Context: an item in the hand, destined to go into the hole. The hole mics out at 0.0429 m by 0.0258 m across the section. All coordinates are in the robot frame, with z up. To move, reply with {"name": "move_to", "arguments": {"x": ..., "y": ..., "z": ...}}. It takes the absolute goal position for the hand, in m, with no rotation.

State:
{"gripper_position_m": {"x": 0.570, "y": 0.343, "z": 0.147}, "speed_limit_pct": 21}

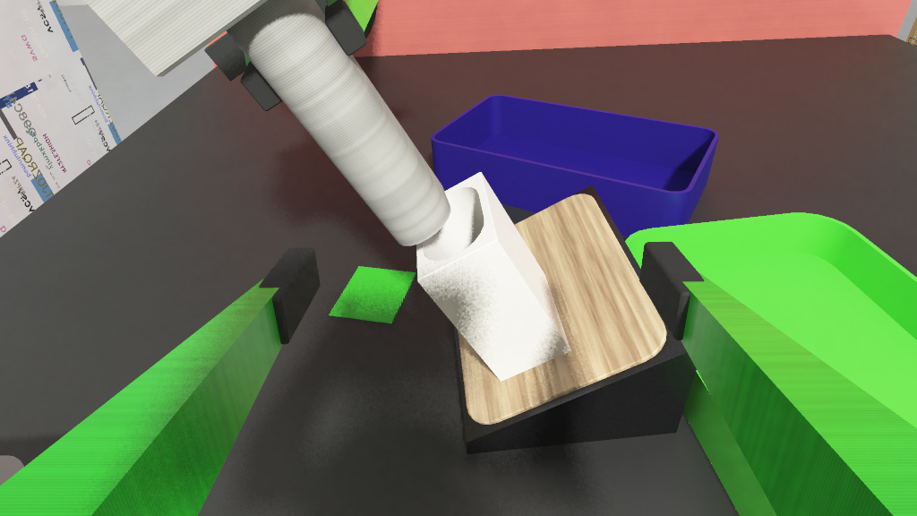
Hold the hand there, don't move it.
{"name": "move_to", "arguments": {"x": 0.570, "y": 0.343, "z": 0.147}}

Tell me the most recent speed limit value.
21%
